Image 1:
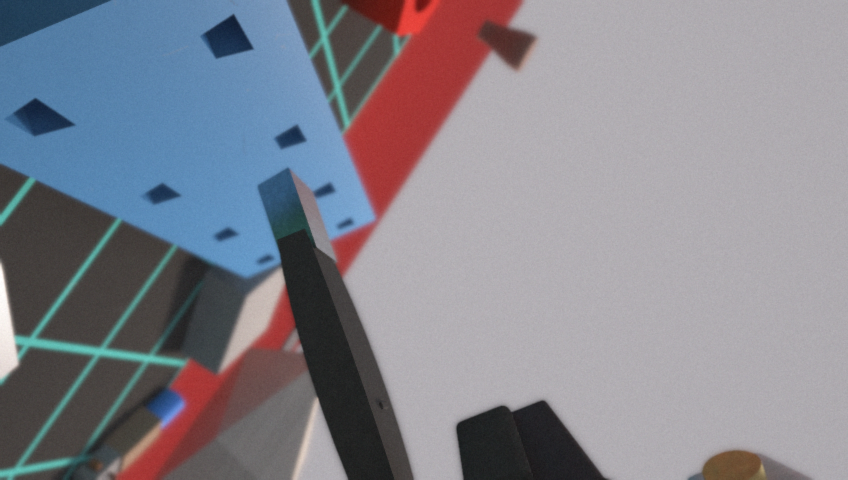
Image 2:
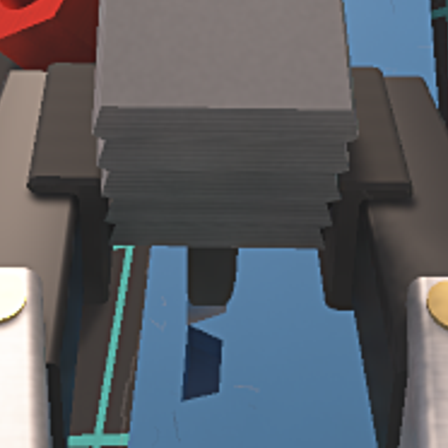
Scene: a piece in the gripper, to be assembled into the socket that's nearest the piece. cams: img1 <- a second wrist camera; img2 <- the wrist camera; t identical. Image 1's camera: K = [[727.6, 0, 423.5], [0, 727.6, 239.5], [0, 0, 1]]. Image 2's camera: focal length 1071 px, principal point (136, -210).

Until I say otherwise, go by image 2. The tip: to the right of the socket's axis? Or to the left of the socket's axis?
Right
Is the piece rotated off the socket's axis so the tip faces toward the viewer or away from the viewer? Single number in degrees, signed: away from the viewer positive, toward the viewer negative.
6
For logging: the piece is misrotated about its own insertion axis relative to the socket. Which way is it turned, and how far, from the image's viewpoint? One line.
counterclockwise 5 degrees
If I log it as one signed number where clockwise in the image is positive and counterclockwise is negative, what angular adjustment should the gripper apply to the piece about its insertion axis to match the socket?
5°
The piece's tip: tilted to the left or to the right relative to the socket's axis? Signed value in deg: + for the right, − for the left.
-3
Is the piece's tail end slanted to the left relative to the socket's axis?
No
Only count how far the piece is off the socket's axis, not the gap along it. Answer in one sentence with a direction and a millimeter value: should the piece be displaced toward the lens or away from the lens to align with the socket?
It should be displaced 2.8 mm toward the lens.
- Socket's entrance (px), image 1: (226, 40)
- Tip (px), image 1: (283, 185)
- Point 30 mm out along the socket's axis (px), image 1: (311, 236)
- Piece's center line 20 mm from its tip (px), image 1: (330, 321)
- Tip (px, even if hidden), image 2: (205, 285)
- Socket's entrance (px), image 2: (202, 363)
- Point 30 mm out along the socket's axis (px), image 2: (193, 280)
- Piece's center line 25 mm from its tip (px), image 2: (209, 219)
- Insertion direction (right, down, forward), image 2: [0.08, 0.73, 0.68]
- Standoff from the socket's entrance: 21.2 mm
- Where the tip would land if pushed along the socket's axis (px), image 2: (210, 343)
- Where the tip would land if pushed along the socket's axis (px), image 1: (225, 52)
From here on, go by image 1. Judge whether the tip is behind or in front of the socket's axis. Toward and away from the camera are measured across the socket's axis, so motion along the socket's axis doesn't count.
Behind
